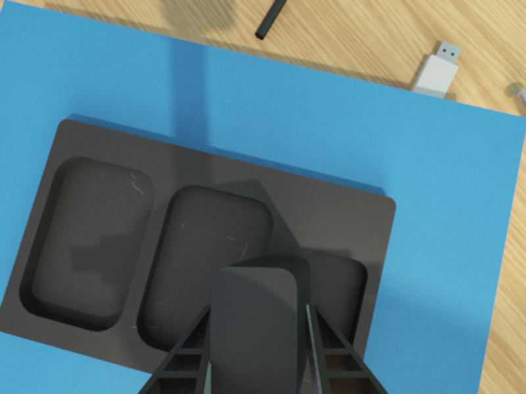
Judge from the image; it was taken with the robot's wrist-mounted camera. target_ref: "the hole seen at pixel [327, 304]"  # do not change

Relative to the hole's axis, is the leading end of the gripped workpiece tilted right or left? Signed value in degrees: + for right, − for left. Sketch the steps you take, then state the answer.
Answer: Leading end at (280, 303)
30 mm back along its center line: (265, 323)
If it were straight, that would be at (282, 324)
The difference has a component of 17.6 px left
At about 3.2 px/mm, that's 17.6 / 3.2 = 5.5 mm
Its back end leans asin(5.5 / 30) = 11° that way, so its leading end points right
Answer: 11

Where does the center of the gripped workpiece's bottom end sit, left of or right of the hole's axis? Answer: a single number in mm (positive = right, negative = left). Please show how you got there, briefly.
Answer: Leading end at (280, 303), hole at (327, 304)
Gap along the axis ≈ 3.8 mm
Pushed straight in, it lands at (280, 301)
Its miss has a component of 47.3 px left
Scale that way ≈ 2.45 px/mm
Offset = 47.3 / 2.45 = 19.3 mm
Answer: -19.3

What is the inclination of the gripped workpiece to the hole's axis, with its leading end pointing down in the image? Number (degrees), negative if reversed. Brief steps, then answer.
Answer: Leading end at (280, 303)
30 mm back along its center line: (265, 323)
If it were straight, that would be at (282, 324)
The difference has a component of 0.5 px up in the image
At about 3.3 px/mm, that's 0.5 / 3.3 = 0.2 mm
Its back end leans asin(0.2 / 30) = 0° that way
Answer: 0

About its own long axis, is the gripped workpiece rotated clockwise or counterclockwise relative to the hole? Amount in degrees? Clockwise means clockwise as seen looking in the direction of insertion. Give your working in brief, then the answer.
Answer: Across its leading end, its midline runs from (251, 302) to (310, 305)
Matched to the hole, that would run from (252, 295) to (309, 312)
So it's rolled about 14° counterclockwise
Answer: 14° counterclockwise

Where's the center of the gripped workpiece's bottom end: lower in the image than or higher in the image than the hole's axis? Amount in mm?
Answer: 1.0 mm higher

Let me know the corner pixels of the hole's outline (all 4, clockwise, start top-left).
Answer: (307, 247), (371, 263), (349, 363), (283, 346)

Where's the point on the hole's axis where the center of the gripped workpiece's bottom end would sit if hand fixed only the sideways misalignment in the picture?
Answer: (329, 306)
